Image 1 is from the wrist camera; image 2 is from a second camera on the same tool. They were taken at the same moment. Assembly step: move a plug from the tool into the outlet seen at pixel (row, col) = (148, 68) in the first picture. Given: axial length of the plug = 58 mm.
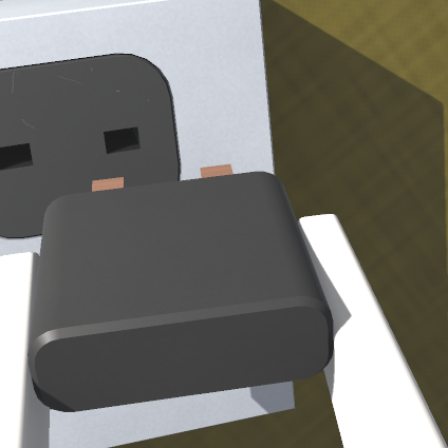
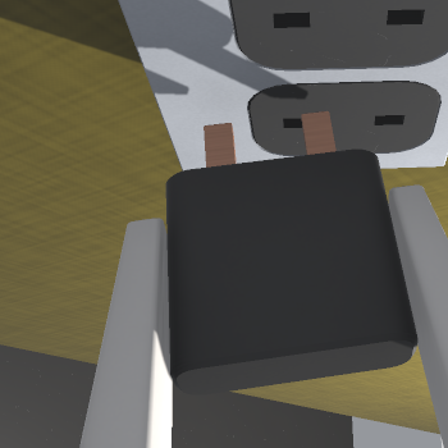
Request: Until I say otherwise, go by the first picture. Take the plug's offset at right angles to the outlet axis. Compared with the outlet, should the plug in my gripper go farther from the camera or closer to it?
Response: It should go closer to the camera.
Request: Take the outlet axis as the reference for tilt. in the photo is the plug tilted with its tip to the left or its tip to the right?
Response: right
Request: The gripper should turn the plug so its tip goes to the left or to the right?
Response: So the tip goes to the left.
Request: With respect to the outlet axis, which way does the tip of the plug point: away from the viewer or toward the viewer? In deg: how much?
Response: 8 degrees toward
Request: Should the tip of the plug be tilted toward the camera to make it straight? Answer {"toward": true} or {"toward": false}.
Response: {"toward": false}
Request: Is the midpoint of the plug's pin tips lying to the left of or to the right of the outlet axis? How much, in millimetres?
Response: 16 mm right
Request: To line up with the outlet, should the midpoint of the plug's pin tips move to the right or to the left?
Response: left
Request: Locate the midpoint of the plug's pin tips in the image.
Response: [162, 179]
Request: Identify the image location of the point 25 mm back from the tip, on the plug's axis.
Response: [170, 243]
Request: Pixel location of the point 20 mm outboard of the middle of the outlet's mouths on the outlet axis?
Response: [73, 178]
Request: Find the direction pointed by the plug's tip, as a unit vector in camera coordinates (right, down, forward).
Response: [-0.13, -0.45, 0.89]
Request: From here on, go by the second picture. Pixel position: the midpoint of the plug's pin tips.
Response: [267, 122]
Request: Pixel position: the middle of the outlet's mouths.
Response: [343, 121]
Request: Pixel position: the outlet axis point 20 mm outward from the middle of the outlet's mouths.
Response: [347, 198]
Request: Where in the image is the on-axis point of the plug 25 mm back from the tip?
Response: [278, 216]
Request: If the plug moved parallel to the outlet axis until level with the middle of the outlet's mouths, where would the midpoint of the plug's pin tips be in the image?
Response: [267, 106]
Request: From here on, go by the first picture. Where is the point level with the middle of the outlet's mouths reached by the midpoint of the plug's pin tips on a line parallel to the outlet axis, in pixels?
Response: [159, 173]
